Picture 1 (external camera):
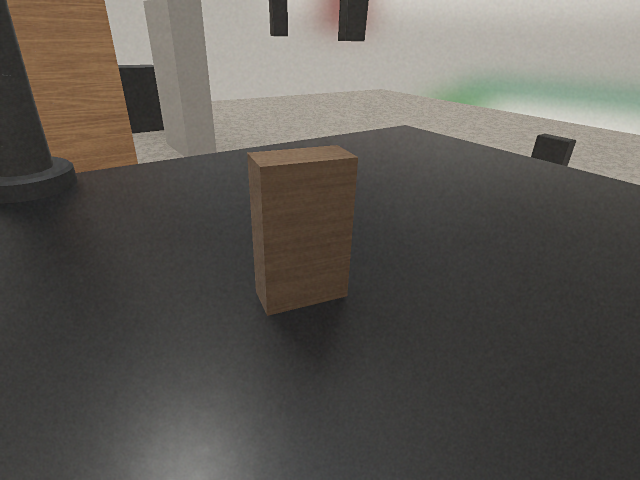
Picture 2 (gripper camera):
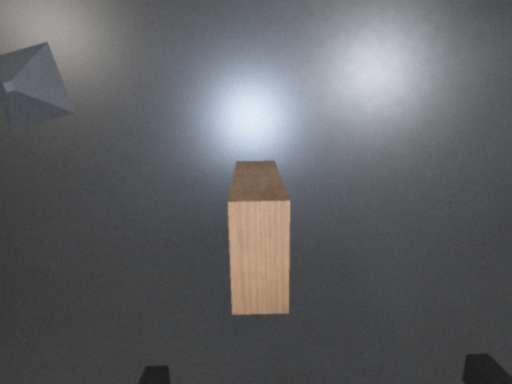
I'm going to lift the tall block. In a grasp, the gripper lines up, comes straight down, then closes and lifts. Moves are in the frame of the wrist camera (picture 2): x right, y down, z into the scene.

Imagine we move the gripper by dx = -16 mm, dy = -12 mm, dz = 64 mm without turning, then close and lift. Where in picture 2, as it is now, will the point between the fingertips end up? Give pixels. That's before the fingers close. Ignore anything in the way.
(260, 277)

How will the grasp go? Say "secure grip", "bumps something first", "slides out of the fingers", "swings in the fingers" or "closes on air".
secure grip
